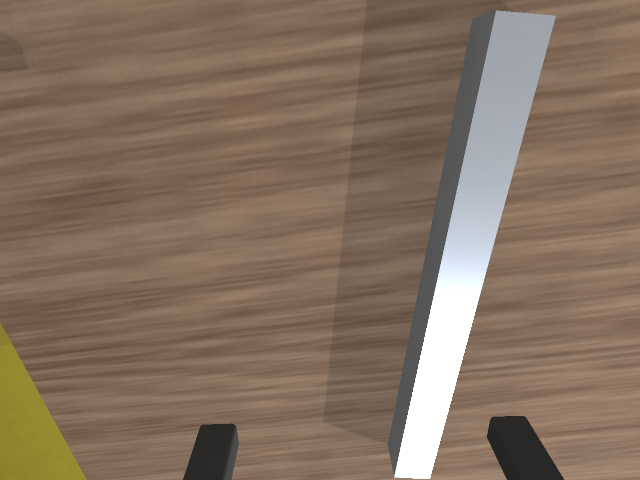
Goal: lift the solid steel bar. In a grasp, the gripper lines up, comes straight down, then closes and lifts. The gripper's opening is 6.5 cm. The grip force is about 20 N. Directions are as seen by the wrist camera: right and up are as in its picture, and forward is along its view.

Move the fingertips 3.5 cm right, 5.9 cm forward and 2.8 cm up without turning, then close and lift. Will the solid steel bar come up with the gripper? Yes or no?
Yes

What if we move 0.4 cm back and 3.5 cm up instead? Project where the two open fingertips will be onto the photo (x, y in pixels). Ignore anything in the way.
(234, 303) and (494, 296)

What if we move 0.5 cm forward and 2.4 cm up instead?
(241, 336) and (479, 330)

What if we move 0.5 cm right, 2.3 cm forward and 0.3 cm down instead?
(267, 406) and (471, 401)
